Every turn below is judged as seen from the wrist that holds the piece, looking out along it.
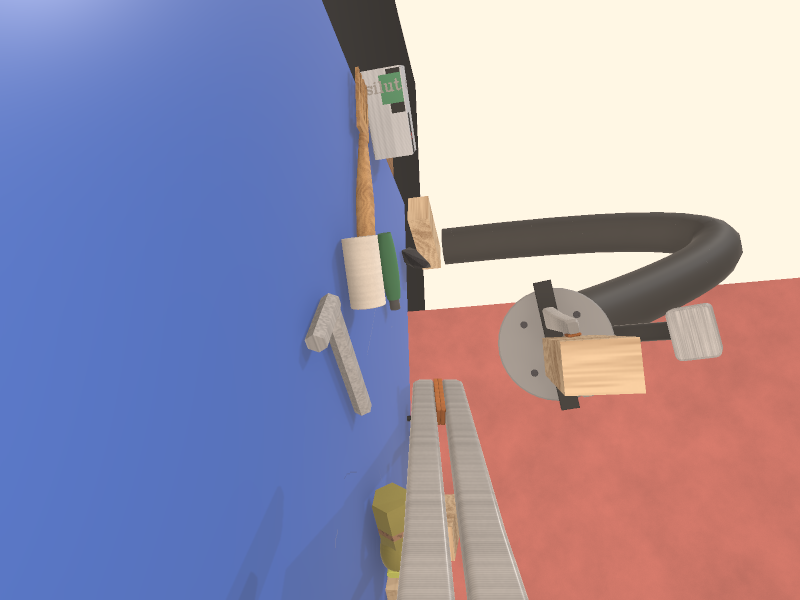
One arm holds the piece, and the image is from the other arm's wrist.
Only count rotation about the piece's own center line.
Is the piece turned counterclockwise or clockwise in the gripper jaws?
Counterclockwise
